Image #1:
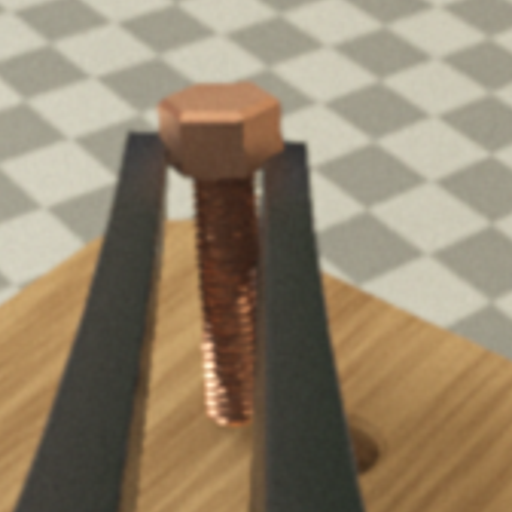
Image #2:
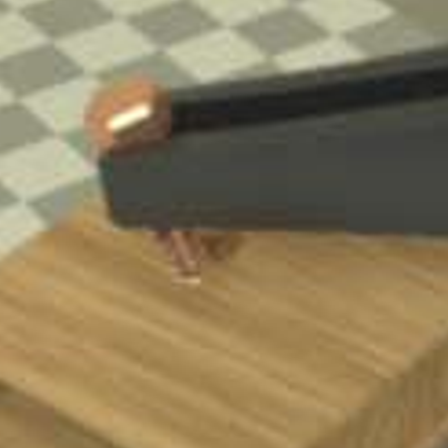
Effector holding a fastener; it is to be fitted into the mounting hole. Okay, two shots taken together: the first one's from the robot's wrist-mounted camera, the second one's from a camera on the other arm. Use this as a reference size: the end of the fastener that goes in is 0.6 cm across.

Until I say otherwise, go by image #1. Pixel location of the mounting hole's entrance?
(341, 444)

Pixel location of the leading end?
(238, 411)

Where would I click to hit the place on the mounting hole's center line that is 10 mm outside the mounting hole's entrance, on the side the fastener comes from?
(352, 362)

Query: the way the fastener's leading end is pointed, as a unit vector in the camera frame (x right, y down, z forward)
[0.09, 0.95, 0.28]

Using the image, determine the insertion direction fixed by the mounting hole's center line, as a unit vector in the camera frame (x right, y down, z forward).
[0.00, 0.86, 0.52]

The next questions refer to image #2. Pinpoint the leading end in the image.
(192, 270)

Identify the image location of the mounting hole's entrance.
(213, 242)

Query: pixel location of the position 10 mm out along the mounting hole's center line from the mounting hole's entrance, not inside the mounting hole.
(210, 181)

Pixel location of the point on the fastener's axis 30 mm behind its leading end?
(120, 100)

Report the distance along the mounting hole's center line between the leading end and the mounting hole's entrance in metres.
0.0021 m

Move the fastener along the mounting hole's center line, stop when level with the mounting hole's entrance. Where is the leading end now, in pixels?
(193, 283)

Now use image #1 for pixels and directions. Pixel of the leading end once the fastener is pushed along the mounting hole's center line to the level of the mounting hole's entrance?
(236, 427)

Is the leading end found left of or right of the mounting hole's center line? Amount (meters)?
Left, 0.0098 m

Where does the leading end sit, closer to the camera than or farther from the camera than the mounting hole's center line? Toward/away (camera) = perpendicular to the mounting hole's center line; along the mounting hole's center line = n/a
Farther

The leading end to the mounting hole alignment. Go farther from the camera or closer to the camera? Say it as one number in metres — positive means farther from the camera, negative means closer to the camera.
-0.0007

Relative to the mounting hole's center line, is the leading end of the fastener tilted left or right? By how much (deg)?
Right, 8 degrees

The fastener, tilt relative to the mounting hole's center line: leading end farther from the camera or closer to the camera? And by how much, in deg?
Closer, 13 degrees

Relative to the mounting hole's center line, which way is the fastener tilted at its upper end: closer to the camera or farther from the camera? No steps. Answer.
Farther
